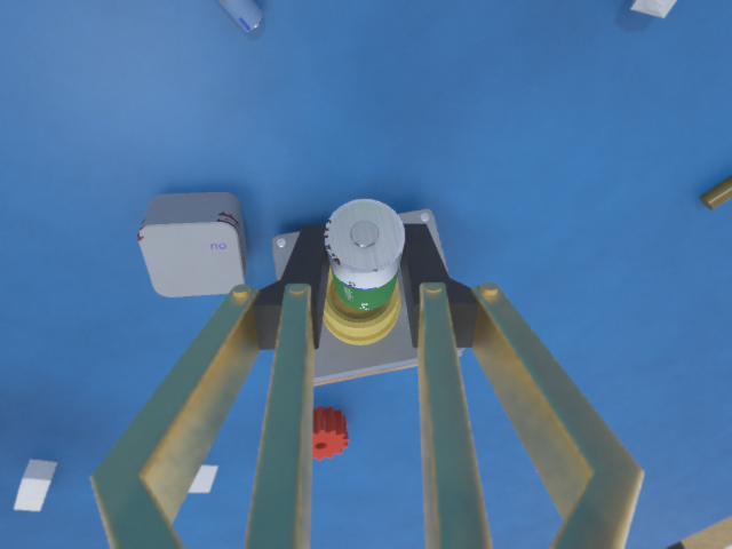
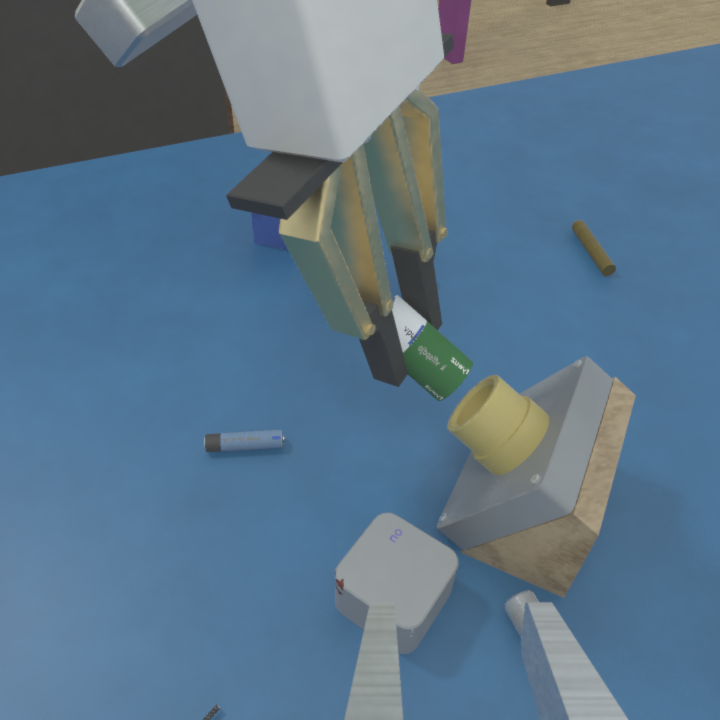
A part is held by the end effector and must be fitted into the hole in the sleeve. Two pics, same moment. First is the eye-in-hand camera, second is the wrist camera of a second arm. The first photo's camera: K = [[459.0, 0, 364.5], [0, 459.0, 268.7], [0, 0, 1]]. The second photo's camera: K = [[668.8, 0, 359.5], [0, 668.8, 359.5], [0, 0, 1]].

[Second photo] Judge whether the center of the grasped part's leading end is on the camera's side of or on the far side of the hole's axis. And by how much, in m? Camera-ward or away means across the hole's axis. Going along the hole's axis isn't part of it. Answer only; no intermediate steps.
0.0017 m to the far side
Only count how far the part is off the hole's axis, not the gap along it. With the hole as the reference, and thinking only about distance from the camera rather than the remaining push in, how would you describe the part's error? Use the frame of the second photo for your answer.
Further from the camera than the target
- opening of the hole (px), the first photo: [359, 289]
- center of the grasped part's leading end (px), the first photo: [365, 280]
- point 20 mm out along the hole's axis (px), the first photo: [358, 275]
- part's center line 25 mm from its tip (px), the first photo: [365, 260]
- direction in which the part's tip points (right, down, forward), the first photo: [0.00, 0.32, 0.95]
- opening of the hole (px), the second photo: [472, 402]
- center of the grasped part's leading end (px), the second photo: [455, 381]
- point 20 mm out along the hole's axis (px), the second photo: [442, 376]
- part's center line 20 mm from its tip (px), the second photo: [425, 355]
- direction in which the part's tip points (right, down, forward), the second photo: [0.75, 0.65, 0.12]
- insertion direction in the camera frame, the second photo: [0.75, 0.65, 0.12]
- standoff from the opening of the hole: 0.0132 m
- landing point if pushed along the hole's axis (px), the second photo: [474, 398]
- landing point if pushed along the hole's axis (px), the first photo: [365, 288]
